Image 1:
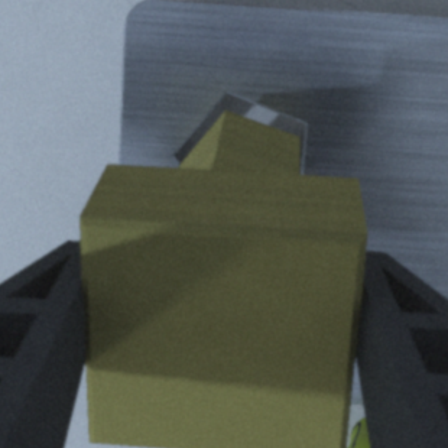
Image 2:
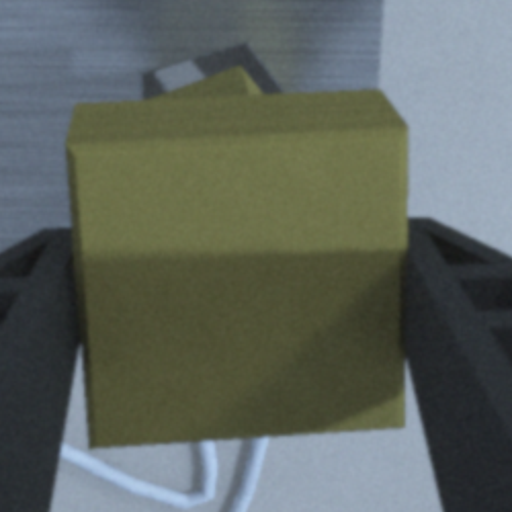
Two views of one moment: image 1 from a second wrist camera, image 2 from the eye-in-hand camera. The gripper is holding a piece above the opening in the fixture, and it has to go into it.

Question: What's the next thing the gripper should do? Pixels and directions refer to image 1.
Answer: Swing the piece's tail end 4° right and 8° to the near side, pivoting on its tip. Twist it 2° clockwise, as seen from its tail end. Then slide it straight in.
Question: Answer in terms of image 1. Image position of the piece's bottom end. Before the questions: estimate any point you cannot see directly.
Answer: (244, 166)
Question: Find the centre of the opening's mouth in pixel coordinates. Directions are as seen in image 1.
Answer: (244, 161)
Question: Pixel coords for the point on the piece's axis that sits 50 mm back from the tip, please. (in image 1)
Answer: (221, 328)
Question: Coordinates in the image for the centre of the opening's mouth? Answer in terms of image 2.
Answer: (216, 125)
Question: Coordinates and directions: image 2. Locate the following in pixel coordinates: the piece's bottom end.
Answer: (216, 140)
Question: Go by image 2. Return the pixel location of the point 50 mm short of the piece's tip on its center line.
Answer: (241, 278)
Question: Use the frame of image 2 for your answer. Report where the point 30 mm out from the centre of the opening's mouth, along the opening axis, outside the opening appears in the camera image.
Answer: (215, 224)
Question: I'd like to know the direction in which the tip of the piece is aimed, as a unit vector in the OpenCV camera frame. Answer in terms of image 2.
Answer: [-0.08, -0.29, 0.96]
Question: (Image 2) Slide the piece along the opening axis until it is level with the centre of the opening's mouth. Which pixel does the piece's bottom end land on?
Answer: (216, 127)
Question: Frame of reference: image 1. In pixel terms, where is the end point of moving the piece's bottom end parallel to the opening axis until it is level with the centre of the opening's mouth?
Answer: (244, 159)
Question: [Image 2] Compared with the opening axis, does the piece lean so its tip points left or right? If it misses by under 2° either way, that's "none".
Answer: left
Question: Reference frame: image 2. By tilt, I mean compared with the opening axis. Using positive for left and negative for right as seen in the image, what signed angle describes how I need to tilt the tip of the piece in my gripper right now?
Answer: -3°
